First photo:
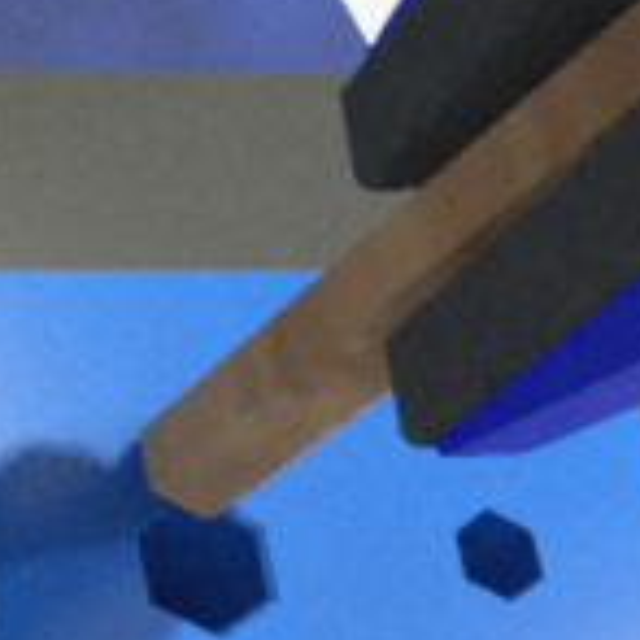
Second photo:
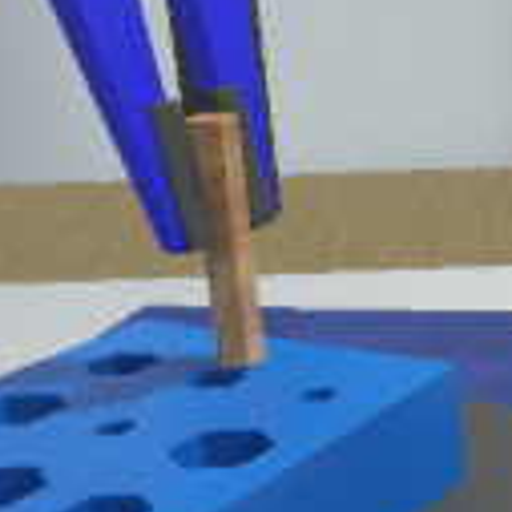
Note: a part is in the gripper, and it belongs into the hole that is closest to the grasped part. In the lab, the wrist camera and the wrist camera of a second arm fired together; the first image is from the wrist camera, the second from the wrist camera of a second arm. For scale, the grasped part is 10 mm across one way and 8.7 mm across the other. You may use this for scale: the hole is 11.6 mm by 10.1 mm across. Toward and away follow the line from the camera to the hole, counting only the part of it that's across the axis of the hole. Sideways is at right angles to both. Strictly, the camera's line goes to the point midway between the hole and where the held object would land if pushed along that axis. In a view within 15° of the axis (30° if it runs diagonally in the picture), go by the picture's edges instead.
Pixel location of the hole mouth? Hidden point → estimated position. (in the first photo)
(206, 563)

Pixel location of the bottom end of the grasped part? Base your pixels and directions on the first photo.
(196, 460)

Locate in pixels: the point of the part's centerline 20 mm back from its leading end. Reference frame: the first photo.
(376, 319)

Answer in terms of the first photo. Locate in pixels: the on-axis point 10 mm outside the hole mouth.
(290, 506)

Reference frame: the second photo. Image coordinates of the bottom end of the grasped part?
(241, 360)

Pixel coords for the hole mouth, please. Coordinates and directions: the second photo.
(216, 378)

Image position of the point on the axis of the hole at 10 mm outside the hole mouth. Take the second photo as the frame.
(210, 332)

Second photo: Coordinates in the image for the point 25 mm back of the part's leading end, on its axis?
(227, 244)

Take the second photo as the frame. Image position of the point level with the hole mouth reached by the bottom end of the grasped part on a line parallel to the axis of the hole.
(242, 366)

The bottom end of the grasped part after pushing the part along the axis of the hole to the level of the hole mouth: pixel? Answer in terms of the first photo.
(186, 468)

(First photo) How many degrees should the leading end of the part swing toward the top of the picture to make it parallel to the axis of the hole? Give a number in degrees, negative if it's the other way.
0

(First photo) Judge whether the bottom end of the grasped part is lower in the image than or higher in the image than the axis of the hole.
Higher
